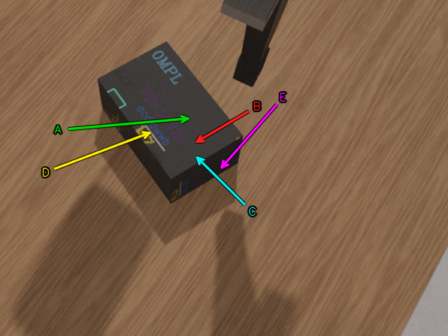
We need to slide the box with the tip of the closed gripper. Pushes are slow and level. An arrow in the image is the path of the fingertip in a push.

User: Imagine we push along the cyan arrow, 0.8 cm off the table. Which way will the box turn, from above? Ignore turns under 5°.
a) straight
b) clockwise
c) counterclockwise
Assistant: a
